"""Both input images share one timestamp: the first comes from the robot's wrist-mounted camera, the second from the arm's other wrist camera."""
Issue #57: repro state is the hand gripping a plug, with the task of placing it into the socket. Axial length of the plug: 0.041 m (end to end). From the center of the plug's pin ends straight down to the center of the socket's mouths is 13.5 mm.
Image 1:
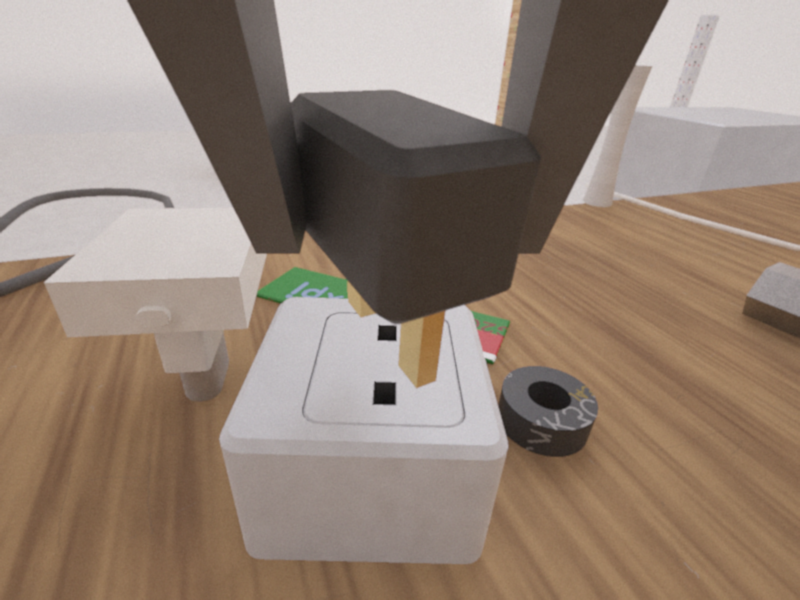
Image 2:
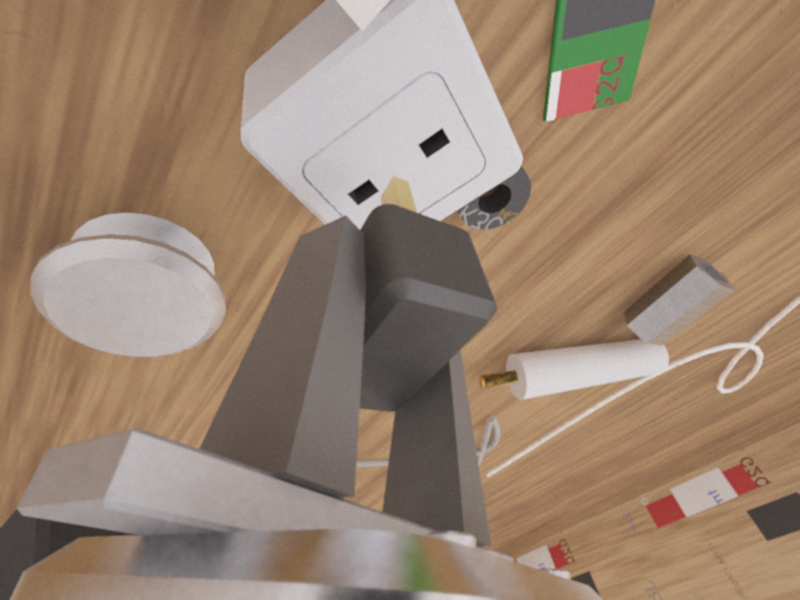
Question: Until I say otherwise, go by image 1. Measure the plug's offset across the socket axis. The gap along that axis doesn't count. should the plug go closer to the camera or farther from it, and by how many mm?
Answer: farther from the camera, 10.8 mm

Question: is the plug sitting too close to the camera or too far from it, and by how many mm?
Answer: too close to the camera, 10.8 mm

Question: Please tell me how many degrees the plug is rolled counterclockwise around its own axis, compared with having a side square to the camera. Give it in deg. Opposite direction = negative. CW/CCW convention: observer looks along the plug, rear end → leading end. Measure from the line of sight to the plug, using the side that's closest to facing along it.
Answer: +29

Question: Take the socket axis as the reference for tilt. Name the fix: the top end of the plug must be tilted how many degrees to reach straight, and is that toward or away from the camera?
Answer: 4 degrees away from the camera

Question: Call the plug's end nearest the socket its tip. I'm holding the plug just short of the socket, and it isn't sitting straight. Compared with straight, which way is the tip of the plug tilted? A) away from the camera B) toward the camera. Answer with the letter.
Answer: A

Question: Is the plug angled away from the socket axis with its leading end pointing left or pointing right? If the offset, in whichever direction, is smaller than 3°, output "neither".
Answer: neither

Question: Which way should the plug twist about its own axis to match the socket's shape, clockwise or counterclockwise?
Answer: clockwise

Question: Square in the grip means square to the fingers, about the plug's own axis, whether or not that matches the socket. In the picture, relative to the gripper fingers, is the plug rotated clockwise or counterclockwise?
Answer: It's rotated counterclockwise.

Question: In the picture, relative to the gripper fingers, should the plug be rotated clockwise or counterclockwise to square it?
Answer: It should be rotated clockwise.
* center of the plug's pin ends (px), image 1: (387, 339)
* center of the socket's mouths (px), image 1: (386, 360)
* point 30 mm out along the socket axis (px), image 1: (390, 237)
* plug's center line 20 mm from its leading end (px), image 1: (391, 245)
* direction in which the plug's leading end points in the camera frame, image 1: [-0.05, 0.82, 0.57]
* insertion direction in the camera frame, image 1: [-0.04, 0.86, 0.51]
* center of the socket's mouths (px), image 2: (397, 168)
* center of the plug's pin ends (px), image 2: (372, 223)
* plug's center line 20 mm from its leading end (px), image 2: (383, 283)
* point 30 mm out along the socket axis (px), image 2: (426, 243)
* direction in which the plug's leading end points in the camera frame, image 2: [-0.15, -0.76, 0.63]
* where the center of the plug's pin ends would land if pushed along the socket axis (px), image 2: (364, 192)
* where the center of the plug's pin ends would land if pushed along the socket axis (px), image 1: (385, 392)
